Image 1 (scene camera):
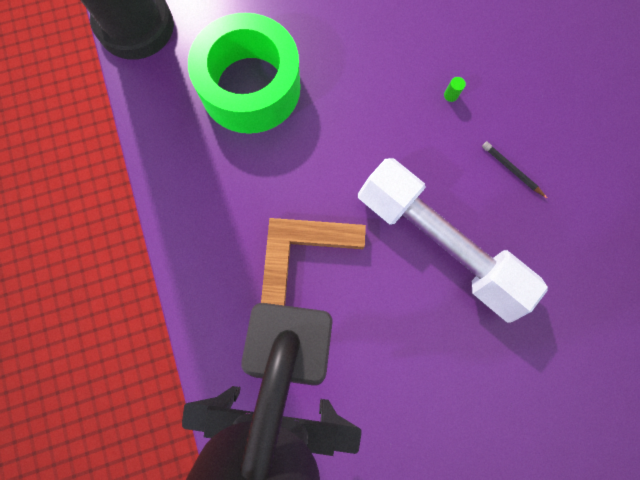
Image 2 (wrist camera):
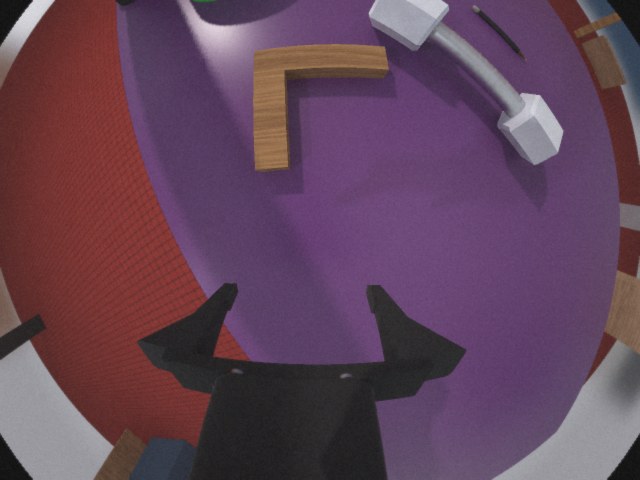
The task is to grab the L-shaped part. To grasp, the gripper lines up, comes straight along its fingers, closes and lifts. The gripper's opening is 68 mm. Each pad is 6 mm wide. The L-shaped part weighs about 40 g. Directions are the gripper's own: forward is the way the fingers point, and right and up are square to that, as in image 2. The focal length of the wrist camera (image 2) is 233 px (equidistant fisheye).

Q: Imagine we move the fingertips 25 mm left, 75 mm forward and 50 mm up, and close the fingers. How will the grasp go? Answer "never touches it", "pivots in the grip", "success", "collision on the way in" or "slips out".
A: success
